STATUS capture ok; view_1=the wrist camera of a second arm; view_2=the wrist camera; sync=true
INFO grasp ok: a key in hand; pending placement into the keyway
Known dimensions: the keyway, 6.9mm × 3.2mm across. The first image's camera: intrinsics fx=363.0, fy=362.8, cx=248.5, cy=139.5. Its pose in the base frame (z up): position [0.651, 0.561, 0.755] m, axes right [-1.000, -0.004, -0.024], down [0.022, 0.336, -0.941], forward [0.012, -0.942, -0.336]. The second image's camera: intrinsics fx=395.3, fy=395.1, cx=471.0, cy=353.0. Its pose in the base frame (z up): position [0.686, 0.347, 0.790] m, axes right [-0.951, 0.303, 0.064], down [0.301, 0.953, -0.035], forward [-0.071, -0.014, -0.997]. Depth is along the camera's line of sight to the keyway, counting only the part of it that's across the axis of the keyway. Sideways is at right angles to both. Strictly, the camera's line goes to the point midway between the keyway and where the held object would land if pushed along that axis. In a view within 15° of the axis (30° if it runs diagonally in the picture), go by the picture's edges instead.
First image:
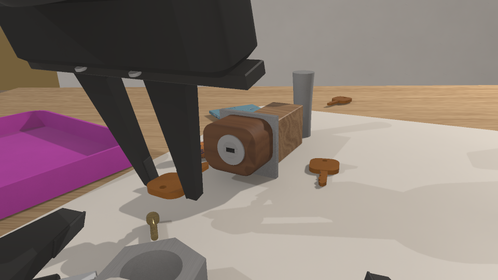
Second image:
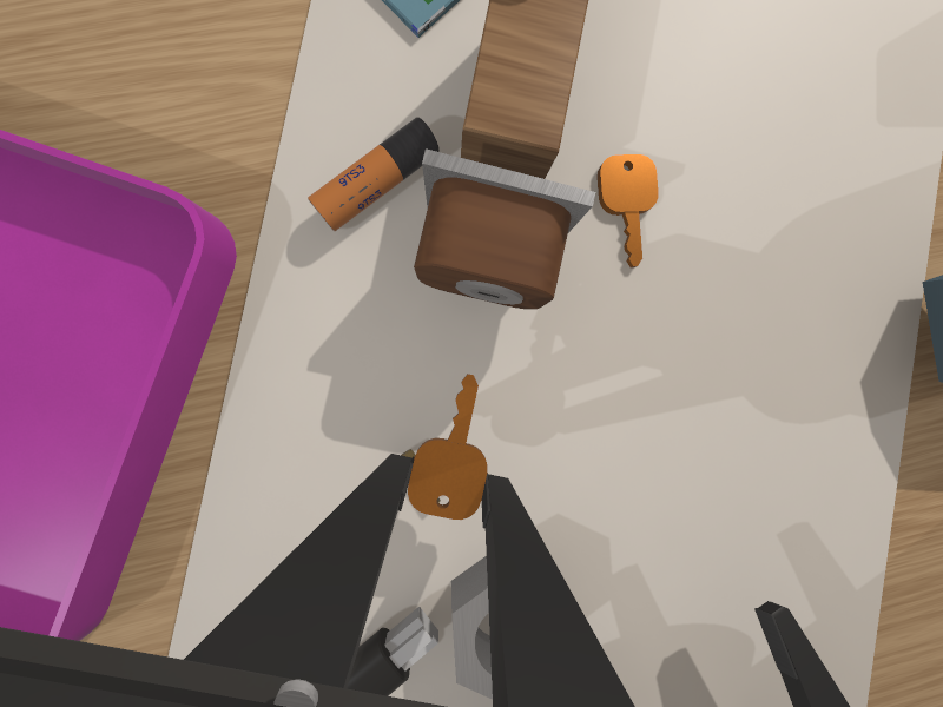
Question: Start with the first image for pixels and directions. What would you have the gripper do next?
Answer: It's lined up and straight, so slide it straight in.
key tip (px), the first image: (207, 163)
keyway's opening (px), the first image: (230, 150)
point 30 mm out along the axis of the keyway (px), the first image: (203, 165)
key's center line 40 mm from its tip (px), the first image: (163, 190)
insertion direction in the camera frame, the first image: [0.51, -0.30, 0.81]
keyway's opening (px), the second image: (488, 294)
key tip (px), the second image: (470, 374)
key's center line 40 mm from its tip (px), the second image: (443, 500)
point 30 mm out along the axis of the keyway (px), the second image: (468, 386)
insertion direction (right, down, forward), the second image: [0.22, -0.97, 0.05]
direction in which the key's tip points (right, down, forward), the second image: [0.21, -0.98, 0.05]
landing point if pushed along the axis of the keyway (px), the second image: (488, 294)
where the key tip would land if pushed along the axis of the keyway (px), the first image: (230, 150)
